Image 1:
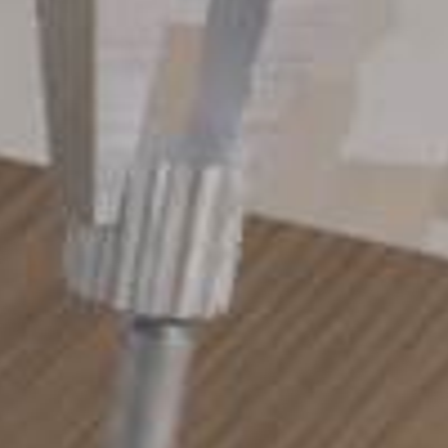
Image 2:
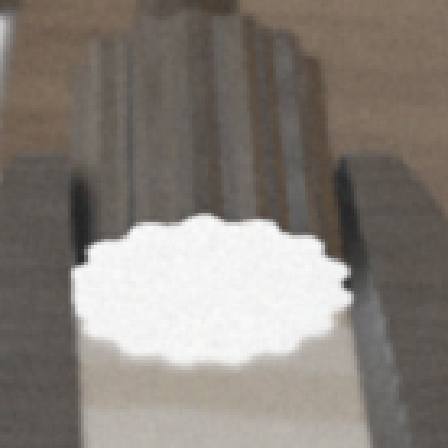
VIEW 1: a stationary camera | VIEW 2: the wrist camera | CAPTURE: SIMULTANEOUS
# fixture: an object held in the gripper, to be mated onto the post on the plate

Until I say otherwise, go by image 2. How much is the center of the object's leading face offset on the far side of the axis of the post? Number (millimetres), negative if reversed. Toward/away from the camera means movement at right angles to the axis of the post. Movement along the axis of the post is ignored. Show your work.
Image 2: leading end at (195, 91), post at (191, 88)
Image 1: leading end at (145, 291), post at (161, 317)
Let g be the gap along the axis, d the offset away from image 2's camera, and s the offset to the right in image 2
s ≈ 0.3 mm
In image 2 it looks 0.2 mm out along the axis: 0.79 g + 0.61 d = 0.2
In image 1 it looks -2.1 mm across the axis (right is positive): 0.9 d + 0.44 s = -2.1
Solving: g = 2.2 mm, d = -2.5 mm
Answer: -2.5
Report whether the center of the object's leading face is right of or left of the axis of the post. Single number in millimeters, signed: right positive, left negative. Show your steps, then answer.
Leading end at (195, 91), post at (191, 88)
Gap along the axis ≈ 2.1 mm
Pushed straight on, it lands at (194, 67)
Its miss has a component of 3.6 px right
Scale that way ≈ 14.1 px/mm
Offset = 3.6 / 14.1 = 0.3 mm
Answer: +0.3
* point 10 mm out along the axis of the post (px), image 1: (177, 225)
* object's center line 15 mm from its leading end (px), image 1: (169, 152)
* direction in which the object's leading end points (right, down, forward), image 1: [-0.17, 0.98, 0.14]
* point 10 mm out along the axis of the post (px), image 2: (197, 206)
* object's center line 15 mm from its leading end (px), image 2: (205, 279)
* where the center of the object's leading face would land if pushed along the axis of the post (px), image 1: (142, 310)
